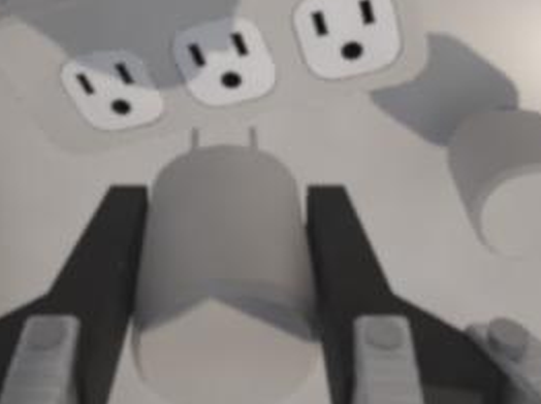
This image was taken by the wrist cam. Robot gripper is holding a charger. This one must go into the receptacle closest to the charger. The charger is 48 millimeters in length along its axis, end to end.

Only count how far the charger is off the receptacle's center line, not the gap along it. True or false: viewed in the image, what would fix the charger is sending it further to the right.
False
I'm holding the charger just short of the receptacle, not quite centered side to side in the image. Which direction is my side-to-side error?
Rightward.
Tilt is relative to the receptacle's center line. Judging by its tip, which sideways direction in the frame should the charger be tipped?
Right
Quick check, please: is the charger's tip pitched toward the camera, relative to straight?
No
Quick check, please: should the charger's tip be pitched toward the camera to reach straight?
Yes
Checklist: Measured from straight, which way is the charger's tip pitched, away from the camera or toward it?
The tip is pitched 5° away from the camera.
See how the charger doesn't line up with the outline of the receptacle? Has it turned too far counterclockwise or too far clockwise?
clockwise
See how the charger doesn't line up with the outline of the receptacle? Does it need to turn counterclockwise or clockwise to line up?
counterclockwise
